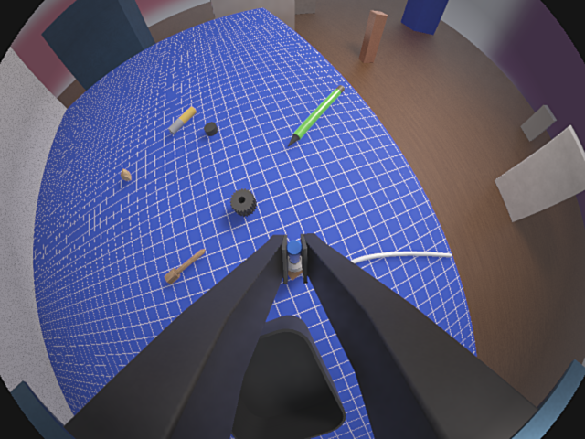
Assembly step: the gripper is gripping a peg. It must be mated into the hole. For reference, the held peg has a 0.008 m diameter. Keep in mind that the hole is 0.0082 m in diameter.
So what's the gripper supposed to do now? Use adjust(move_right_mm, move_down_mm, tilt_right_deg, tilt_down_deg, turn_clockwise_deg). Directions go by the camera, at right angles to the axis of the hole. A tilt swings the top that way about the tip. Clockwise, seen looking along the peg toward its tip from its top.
adjust(0.0, 0.0, 0, 0, 0)
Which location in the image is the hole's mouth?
(294, 258)
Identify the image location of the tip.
(294, 258)
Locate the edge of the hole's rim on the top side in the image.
(294, 253)
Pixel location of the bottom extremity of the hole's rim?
(294, 263)
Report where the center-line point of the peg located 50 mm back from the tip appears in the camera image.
(294, 251)
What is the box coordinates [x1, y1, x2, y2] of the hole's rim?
[289, 253, 299, 263]
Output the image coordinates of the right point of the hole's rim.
(299, 258)
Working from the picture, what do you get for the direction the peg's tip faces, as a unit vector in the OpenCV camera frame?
[0.02, 0.27, 0.96]
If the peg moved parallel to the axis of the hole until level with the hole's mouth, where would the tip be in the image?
(294, 258)
